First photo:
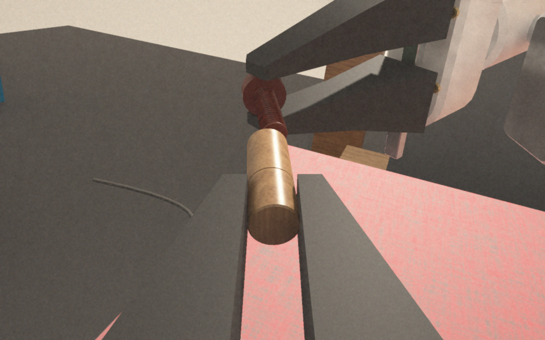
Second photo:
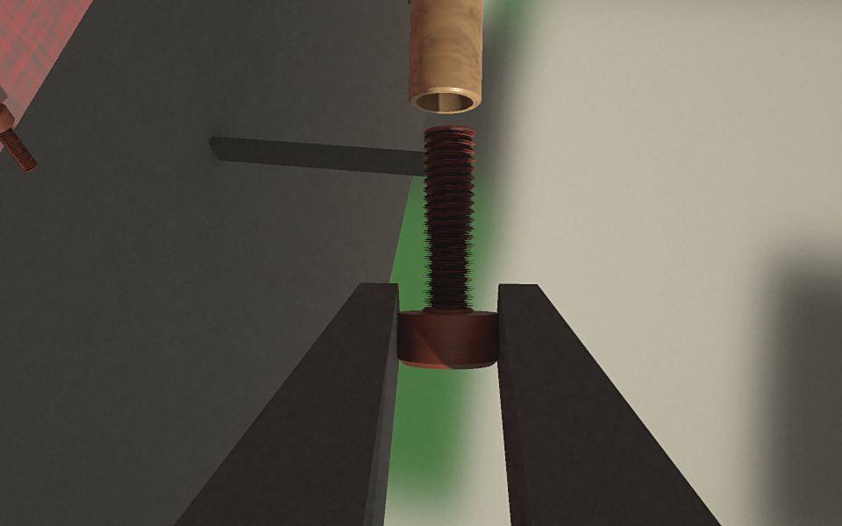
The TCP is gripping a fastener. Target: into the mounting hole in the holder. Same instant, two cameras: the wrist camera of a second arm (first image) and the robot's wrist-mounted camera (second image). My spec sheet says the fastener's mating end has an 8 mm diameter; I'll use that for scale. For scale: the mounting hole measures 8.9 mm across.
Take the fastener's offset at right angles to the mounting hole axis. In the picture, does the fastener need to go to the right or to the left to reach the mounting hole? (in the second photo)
It needs to go to the left.
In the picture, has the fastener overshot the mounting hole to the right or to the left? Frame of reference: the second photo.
It has overshot to the right.
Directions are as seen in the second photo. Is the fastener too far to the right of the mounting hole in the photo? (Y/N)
Y
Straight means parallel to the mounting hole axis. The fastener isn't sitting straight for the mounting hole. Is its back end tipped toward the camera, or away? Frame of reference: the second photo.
Away
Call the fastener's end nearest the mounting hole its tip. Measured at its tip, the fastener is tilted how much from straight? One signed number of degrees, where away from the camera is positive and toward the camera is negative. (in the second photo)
-4°
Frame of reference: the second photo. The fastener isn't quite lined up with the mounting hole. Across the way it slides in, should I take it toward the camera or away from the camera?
away
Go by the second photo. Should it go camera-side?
No.
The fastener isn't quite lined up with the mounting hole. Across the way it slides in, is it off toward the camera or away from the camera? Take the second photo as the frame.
toward
